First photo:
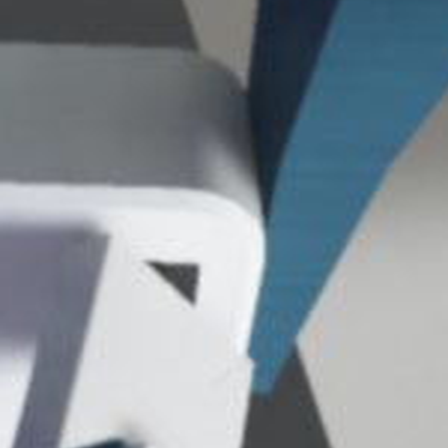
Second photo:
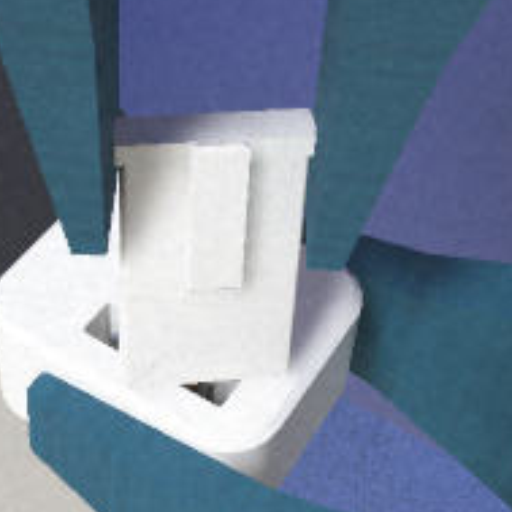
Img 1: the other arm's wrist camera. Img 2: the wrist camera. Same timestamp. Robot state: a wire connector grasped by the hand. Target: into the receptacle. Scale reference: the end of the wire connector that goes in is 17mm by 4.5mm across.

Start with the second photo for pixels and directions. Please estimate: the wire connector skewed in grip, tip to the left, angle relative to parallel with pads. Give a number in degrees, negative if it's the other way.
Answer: -0.8

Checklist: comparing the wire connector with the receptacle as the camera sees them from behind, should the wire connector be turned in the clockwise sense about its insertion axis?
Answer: Yes

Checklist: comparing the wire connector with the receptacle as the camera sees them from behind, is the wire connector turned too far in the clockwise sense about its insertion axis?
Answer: No

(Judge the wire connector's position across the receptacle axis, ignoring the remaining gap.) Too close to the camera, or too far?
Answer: Too close.

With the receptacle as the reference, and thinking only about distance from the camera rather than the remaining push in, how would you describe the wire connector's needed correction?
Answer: Further from the camera

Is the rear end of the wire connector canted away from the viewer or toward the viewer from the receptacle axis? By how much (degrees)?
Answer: away, 13.1°

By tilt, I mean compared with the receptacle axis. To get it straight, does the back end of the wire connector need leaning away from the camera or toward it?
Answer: Toward the camera

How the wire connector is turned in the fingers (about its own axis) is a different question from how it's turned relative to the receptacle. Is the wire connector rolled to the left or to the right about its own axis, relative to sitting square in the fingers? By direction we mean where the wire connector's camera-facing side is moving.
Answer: right

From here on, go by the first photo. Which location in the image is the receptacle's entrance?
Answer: [157, 341]

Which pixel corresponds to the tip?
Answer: [161, 305]

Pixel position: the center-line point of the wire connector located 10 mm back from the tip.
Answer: [136, 427]

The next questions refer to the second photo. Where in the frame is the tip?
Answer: [203, 369]

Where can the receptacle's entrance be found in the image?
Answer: [162, 352]

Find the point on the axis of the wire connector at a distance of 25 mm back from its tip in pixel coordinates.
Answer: [213, 162]

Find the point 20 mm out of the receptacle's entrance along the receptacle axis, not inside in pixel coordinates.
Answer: [165, 224]

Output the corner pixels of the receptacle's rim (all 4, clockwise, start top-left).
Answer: [108, 300], [245, 375], [220, 408], [81, 331]

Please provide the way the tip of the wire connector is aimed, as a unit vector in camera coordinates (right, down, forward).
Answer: [-0.04, 0.84, 0.54]

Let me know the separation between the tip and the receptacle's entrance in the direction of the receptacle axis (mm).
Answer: 1 mm

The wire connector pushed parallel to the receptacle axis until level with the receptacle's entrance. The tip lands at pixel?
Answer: [203, 374]

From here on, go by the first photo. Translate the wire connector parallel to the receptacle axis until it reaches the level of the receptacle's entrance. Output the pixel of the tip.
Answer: [161, 296]

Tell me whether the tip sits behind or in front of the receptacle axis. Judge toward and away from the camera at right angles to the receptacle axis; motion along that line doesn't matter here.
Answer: in front

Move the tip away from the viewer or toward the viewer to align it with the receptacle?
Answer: away
